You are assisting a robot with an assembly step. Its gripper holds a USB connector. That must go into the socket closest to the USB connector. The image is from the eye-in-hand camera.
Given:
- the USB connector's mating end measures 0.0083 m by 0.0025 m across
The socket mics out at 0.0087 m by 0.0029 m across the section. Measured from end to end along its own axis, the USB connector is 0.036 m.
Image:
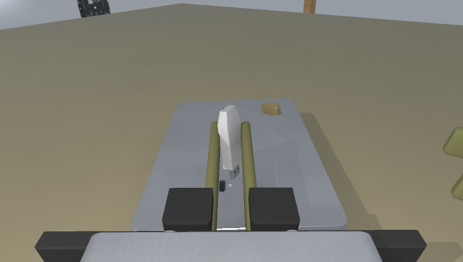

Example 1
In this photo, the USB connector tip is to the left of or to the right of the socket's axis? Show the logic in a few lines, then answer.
Bottom at (235, 175), socket at (222, 185)
Gap along the axis ≈ 4.9 mm
Pushed straight in, it lands at (235, 182)
Its miss has a component of 13.4 px to the right
Scale that way ≈ 1.92 px/mm
Offset = 13.4 / 1.92 = 7.0 mm
So: right

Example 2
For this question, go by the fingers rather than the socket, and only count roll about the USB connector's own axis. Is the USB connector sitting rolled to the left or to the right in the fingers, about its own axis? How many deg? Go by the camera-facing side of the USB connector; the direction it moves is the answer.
left, 26°

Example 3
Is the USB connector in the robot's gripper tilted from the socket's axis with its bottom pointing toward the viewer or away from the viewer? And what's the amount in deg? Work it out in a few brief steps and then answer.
If it were straight, the USB connector would be seen about 51° from end-on
It's seen about 59° from end-on
Its rear end leans 59 - 51 = 8° away from the viewer, so its bottom points toward the viewer
So: toward, 8°

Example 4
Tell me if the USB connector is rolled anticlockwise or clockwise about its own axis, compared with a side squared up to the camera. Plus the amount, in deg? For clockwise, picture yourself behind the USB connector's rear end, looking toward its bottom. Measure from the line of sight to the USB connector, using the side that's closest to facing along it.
clockwise, 28°

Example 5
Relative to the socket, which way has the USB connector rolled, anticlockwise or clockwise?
clockwise

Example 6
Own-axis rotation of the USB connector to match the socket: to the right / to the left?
right

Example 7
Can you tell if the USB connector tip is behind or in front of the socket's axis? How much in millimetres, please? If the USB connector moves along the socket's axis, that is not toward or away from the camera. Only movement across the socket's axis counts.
behind, 1.9 mm

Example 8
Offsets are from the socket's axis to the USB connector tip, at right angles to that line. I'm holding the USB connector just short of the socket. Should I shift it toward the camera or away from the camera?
I should shift it toward the camera.

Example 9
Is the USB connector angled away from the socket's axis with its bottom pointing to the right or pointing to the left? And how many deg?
right, 3°

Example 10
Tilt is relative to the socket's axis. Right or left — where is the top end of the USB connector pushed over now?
It is pushed over to the left.
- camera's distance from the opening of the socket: 15.1 cm
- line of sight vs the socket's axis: 49°
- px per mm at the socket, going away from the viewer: 1.3
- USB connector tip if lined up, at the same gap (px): (221, 178)
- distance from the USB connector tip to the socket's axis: 7.2 mm
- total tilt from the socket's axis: 9°
